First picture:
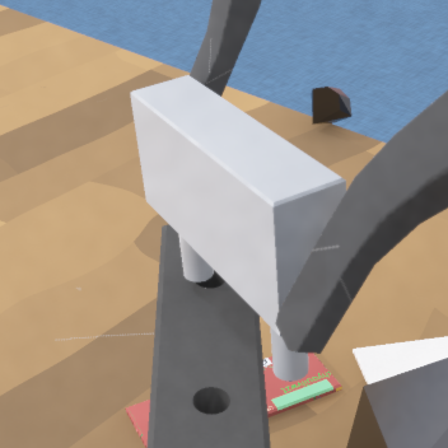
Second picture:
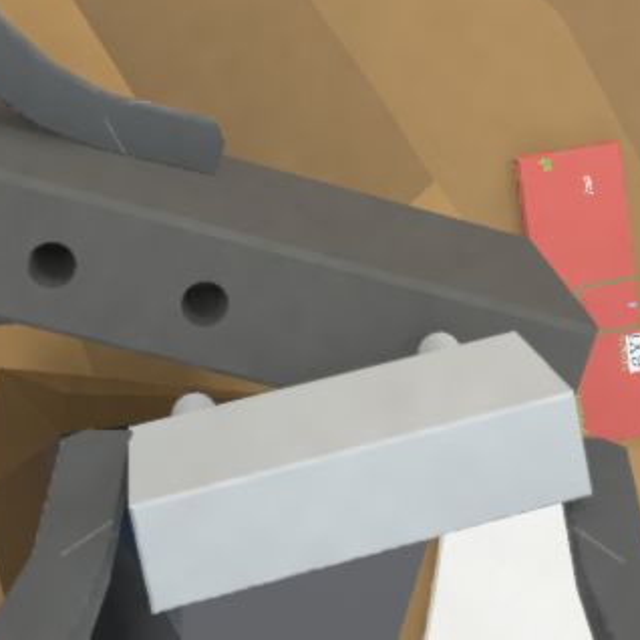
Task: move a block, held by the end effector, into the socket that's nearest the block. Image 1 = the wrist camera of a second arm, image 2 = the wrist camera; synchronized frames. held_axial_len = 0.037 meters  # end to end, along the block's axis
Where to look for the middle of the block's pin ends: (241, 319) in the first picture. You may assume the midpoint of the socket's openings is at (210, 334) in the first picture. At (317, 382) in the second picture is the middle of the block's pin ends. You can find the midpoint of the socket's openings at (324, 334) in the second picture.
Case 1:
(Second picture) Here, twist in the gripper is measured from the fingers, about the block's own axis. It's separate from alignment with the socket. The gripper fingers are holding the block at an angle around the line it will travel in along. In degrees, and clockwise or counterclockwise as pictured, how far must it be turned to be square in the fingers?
12 degrees, clockwise

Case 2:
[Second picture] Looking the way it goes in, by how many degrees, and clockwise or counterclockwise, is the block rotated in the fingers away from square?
It's rotated 12° counterclockwise away from square.
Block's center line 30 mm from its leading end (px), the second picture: (356, 473)

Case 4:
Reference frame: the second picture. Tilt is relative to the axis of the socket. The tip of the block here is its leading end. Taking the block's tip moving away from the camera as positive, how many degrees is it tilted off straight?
4°

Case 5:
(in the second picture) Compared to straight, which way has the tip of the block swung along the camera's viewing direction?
Away from the camera
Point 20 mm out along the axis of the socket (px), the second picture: (339, 398)
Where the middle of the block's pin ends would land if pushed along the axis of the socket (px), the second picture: (315, 373)

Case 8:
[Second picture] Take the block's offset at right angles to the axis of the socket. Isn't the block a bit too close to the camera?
No

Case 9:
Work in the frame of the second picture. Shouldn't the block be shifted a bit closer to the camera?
Yes
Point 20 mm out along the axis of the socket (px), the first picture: (211, 242)
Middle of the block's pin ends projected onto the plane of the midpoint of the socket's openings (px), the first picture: (240, 332)

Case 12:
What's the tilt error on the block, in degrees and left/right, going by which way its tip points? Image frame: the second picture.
4° left

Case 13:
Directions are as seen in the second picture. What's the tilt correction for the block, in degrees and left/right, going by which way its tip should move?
4° right
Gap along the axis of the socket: 3.0 mm

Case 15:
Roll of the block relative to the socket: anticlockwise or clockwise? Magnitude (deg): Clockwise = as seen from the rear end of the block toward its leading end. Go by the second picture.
Anticlockwise, 28°

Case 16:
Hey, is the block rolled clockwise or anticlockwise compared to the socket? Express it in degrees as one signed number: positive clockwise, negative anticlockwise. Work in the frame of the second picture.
-28

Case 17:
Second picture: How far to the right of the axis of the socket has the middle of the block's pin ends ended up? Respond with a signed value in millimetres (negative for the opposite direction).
-2.2
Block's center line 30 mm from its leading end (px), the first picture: (228, 170)
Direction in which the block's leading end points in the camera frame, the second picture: [-0.17, -0.07, 0.98]
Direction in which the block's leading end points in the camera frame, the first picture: [0.09, 0.83, 0.54]
